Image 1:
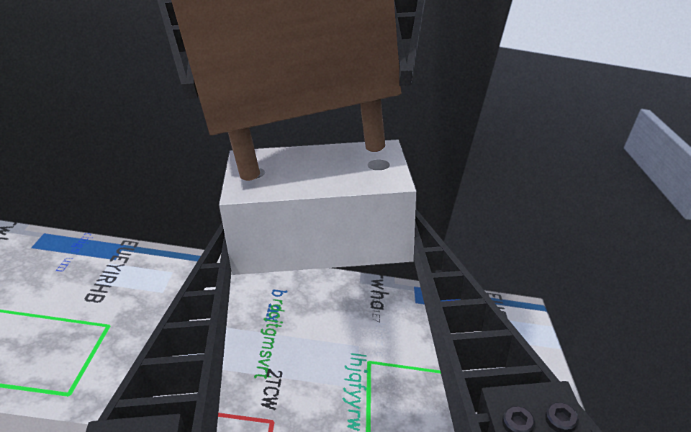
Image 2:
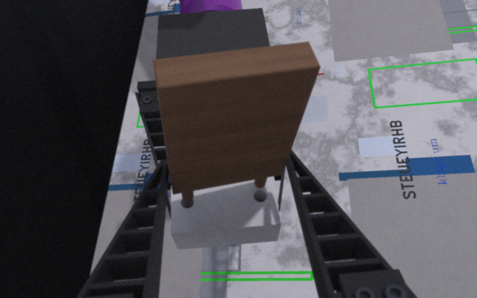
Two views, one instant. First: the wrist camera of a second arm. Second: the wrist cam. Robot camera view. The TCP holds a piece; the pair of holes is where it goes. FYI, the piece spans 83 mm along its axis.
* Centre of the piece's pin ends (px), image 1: (313, 162)
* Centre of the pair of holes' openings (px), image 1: (316, 169)
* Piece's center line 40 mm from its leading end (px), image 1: (286, 8)
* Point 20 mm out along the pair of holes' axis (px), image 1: (311, 100)
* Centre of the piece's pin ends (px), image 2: (224, 190)
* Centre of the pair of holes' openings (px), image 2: (223, 199)
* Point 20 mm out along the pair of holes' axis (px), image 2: (221, 179)
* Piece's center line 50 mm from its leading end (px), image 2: (231, 128)
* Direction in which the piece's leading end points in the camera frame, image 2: [-0.08, 0.53, 0.84]
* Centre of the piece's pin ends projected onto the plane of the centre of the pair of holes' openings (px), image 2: (224, 193)
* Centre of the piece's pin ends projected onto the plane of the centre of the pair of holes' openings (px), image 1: (314, 174)

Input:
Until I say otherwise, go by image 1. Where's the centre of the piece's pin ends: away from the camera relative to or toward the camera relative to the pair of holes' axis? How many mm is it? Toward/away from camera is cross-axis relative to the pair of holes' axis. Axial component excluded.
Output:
Toward, 3 mm

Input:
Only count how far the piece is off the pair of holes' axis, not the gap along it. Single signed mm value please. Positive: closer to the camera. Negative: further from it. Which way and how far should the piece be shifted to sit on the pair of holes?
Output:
-3

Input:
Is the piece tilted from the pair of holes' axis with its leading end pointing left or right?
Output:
Right

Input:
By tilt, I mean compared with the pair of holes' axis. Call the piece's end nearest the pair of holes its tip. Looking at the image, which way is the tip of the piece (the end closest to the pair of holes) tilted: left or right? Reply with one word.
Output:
right

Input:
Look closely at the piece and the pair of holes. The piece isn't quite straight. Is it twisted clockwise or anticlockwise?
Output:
anticlockwise

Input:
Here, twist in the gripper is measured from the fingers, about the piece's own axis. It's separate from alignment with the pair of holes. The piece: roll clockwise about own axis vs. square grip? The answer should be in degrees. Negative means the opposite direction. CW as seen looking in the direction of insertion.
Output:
-8.9
